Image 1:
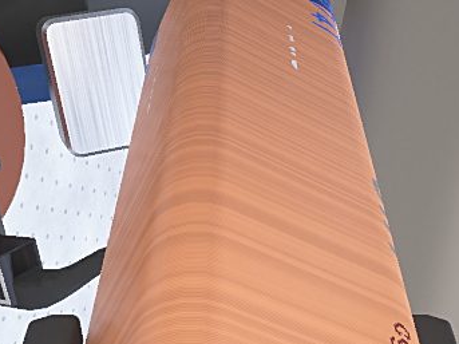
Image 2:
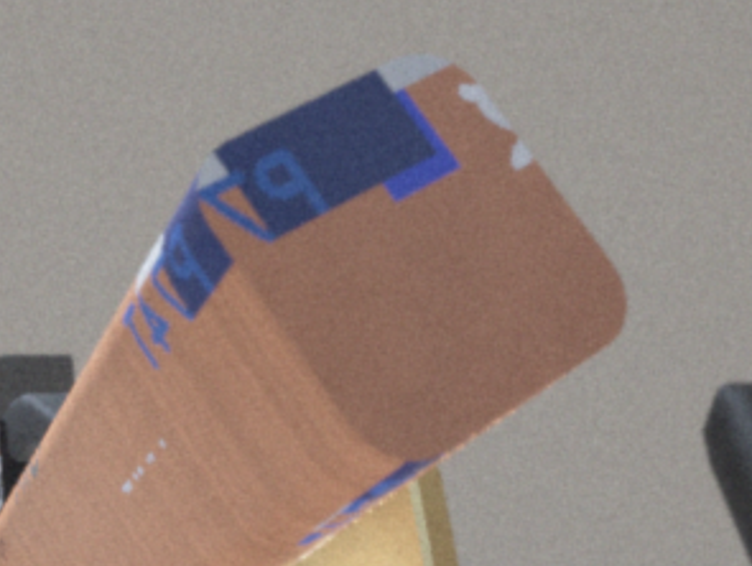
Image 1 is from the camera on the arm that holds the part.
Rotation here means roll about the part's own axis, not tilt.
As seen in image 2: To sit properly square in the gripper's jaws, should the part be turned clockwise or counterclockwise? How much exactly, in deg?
clockwise, 27.7°
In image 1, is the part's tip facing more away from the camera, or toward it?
away
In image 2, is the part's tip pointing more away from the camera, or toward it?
toward
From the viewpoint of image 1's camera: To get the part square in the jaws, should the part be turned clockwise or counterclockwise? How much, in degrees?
counterclockwise, 27.7°
